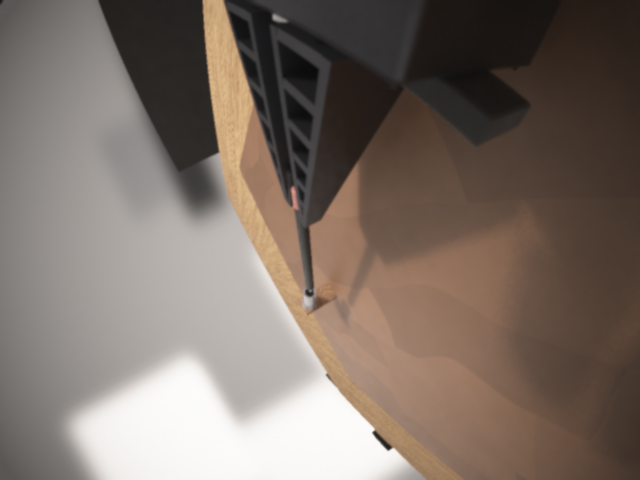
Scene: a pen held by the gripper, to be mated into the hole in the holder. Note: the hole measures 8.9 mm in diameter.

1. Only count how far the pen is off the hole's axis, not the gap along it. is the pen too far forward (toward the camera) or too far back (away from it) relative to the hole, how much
too far forward, 1.5 mm
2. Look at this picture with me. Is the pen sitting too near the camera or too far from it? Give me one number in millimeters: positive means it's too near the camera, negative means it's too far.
+1.5 mm
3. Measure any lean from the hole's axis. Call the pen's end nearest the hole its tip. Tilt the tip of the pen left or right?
Left
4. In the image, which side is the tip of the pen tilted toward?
Right
